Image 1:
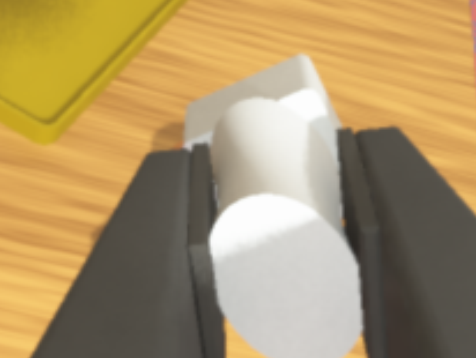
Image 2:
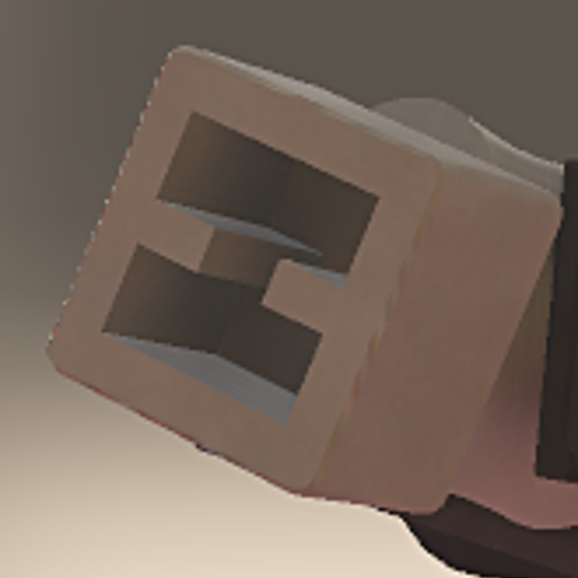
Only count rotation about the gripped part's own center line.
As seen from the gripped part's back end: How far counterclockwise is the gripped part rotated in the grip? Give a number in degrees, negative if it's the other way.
19.3

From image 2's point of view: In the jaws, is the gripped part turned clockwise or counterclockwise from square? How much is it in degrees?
19.3° clockwise

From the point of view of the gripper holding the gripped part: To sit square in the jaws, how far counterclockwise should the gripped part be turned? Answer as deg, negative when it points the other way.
-19.3

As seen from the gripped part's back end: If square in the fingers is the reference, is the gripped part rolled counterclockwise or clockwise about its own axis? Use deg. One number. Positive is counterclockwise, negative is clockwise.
19.3
